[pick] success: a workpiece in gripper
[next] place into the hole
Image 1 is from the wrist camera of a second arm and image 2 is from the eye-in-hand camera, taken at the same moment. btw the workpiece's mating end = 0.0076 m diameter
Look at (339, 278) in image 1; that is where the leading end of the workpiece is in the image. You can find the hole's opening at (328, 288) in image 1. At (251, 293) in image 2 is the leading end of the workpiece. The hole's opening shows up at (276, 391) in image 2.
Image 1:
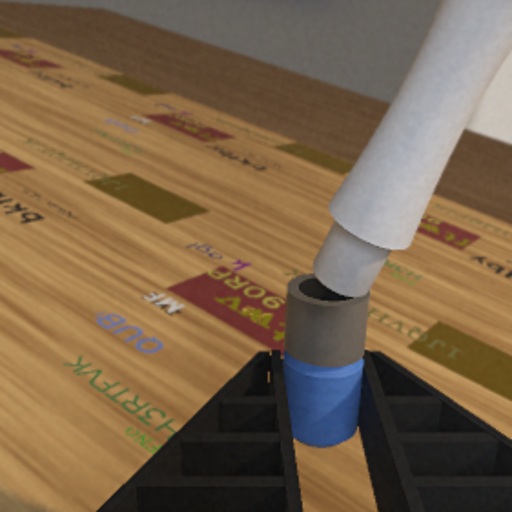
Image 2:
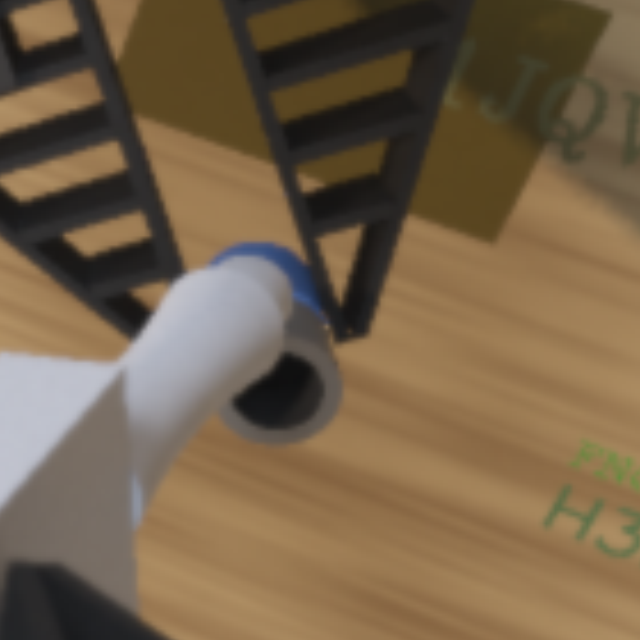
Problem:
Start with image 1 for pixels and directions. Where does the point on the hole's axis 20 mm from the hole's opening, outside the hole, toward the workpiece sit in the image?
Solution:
(338, 153)

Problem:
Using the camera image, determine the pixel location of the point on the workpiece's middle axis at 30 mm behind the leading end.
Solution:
(461, 53)

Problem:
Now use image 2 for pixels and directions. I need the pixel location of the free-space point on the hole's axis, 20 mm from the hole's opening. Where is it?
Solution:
(299, 501)

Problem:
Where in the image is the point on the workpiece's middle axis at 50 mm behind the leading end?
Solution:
(29, 534)

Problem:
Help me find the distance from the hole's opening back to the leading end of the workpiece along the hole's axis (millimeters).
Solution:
7.6 mm

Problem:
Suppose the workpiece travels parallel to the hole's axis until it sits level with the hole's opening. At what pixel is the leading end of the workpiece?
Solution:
(244, 259)

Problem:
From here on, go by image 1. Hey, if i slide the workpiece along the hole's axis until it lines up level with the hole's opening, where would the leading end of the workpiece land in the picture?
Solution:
(335, 334)

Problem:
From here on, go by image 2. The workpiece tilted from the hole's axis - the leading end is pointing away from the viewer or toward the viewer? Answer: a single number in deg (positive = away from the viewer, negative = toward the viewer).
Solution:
9

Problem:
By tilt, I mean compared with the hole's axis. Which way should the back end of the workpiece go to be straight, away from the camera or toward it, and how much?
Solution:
Away from the camera, 9 degrees.

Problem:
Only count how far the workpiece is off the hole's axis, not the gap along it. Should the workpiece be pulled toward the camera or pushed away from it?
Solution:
pushed

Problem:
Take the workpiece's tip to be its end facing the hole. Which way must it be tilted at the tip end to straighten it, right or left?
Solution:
left

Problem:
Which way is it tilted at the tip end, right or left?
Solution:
right

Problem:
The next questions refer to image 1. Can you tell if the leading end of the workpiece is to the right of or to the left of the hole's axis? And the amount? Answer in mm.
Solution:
right, 1.4 mm

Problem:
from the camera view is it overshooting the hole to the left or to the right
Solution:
to the right
